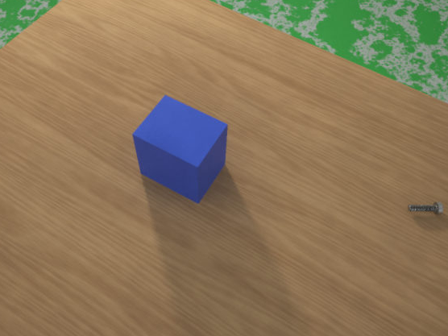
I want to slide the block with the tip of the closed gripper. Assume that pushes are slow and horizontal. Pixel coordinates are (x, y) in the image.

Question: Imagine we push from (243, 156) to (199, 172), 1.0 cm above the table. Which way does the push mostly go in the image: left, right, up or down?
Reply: left

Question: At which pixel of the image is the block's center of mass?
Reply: (182, 150)

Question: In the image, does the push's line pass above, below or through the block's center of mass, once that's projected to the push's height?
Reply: Below it

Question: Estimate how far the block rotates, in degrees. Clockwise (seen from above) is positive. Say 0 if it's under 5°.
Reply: 17
